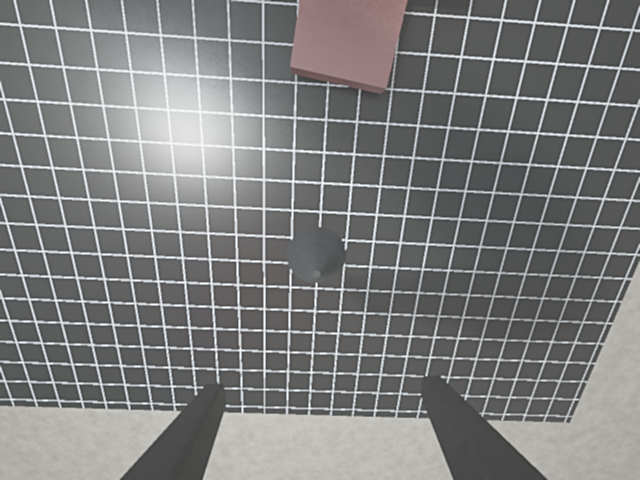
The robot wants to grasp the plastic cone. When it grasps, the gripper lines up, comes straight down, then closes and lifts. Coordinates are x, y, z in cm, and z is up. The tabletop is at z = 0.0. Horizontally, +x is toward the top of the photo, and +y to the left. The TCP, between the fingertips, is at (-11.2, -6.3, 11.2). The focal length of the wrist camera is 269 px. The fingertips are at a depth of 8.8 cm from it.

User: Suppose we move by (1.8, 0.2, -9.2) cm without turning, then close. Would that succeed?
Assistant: No.

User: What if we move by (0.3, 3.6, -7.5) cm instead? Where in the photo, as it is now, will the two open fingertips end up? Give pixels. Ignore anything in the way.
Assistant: (203, 282) and (312, 279)

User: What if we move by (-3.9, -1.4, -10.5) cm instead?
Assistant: (295, 316) and (381, 313)

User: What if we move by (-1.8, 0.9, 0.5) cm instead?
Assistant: (198, 451) and (394, 444)

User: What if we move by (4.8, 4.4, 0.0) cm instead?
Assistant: (43, 254) and (279, 246)
